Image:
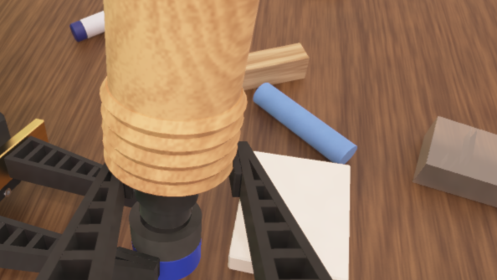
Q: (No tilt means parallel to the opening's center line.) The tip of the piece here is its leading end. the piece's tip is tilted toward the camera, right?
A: no
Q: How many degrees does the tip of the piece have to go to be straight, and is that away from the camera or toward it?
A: 3°, toward the camera
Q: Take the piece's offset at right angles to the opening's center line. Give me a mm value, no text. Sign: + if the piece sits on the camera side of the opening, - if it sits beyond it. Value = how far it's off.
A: 5.9
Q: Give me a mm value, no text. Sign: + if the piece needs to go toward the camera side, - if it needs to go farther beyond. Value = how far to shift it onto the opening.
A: -5.9
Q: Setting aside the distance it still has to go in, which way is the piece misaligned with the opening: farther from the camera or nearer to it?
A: Nearer
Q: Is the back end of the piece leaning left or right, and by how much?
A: Right, 5°
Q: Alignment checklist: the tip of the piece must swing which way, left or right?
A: right
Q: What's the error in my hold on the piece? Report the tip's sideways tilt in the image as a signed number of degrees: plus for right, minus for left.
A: -5°
